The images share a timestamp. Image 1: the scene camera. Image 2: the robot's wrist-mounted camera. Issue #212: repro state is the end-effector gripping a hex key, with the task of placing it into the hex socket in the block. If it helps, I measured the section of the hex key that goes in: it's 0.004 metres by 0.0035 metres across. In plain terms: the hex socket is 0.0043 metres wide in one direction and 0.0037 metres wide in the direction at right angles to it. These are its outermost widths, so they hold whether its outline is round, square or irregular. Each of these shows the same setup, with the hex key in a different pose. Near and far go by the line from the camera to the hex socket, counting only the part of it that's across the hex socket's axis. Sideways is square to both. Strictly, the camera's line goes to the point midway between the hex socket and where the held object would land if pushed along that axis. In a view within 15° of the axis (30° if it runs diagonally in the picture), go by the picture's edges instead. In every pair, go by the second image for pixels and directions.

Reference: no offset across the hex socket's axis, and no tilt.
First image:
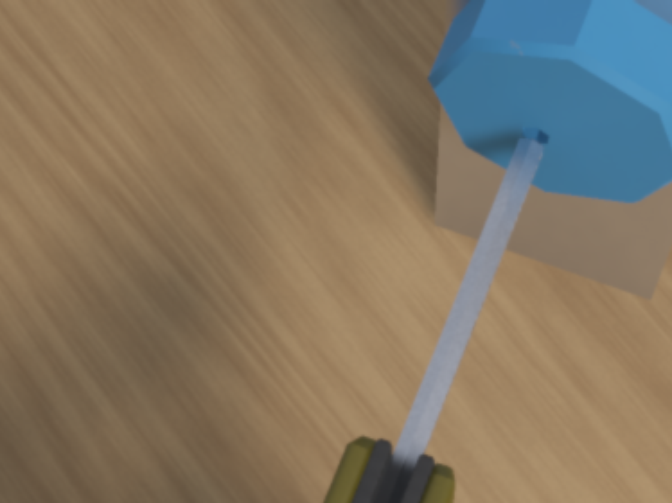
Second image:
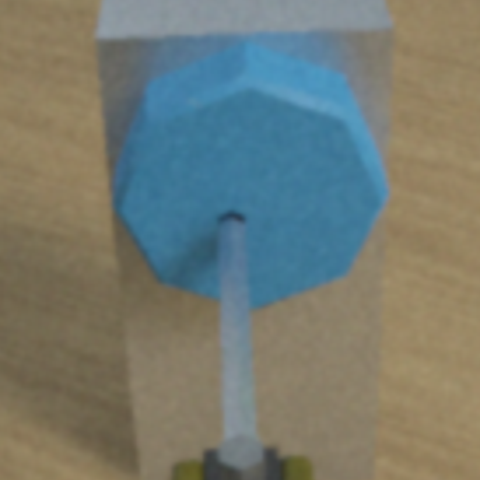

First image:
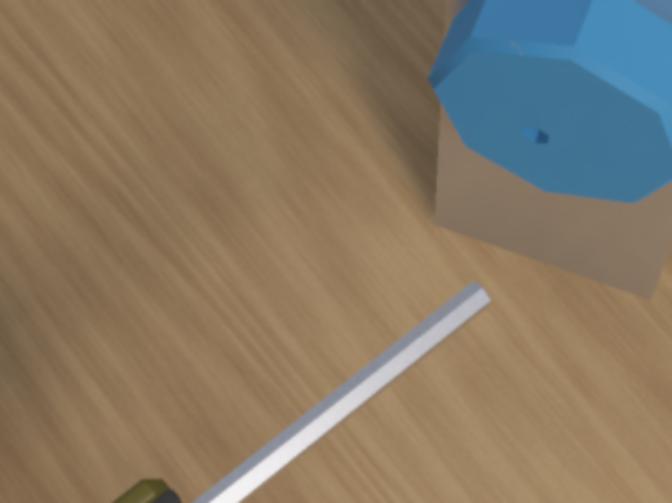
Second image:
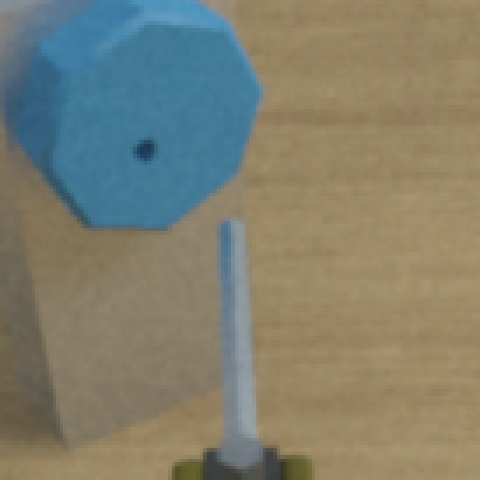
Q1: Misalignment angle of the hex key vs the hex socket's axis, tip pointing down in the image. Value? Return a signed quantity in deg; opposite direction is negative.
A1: -22.8
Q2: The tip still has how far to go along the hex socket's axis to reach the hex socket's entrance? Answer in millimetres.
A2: 24 mm

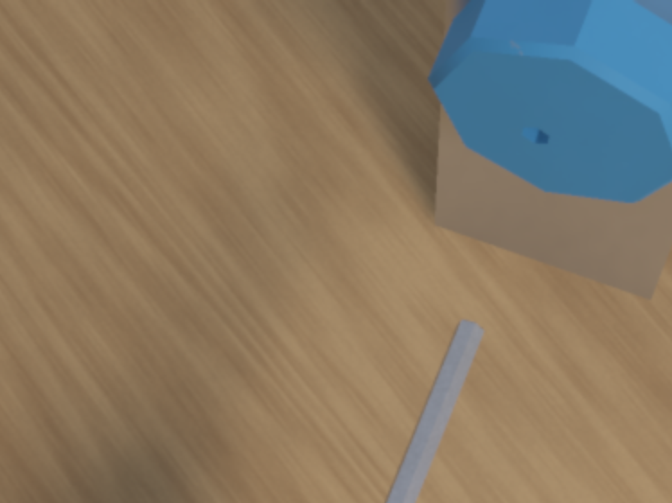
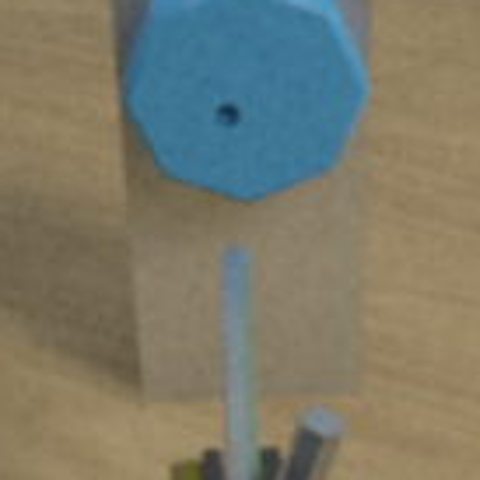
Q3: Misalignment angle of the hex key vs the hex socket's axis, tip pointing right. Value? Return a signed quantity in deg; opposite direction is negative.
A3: 0.4
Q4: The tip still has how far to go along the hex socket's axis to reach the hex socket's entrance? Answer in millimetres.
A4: 26 mm

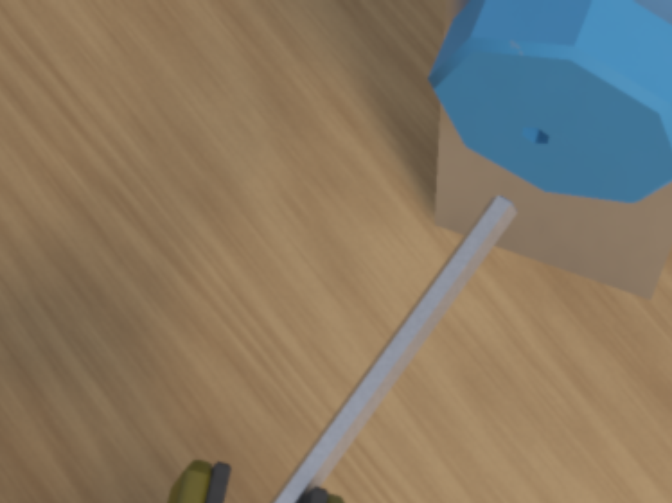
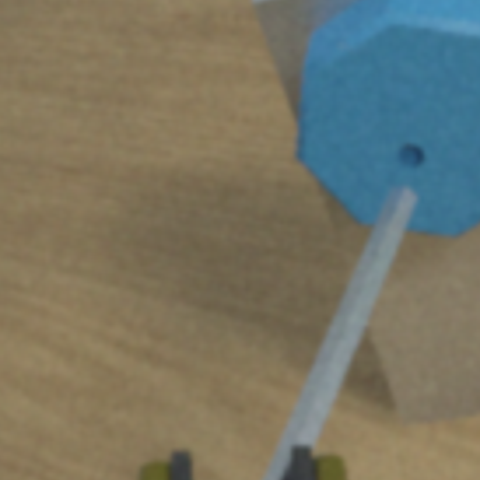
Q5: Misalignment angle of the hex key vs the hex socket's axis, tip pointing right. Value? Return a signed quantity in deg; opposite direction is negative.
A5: 12.3
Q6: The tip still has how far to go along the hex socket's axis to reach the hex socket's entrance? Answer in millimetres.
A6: 12 mm

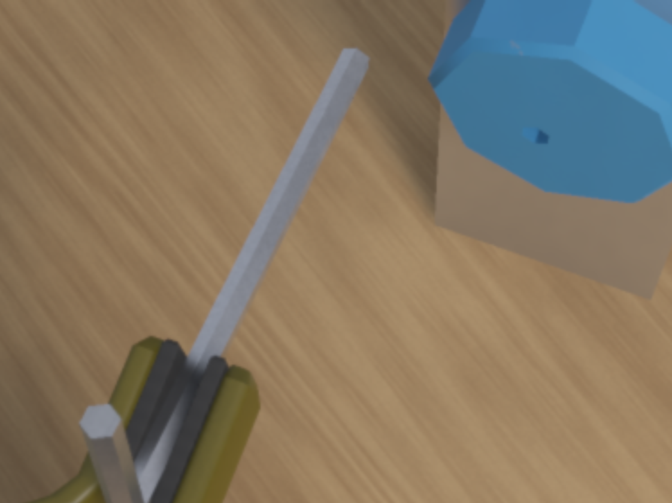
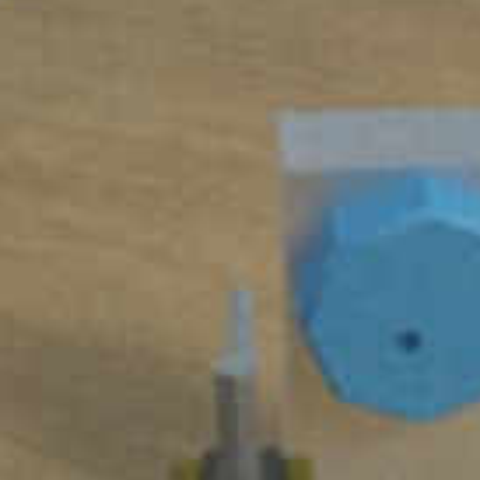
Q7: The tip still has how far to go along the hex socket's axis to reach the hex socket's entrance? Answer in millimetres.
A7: 4 mm
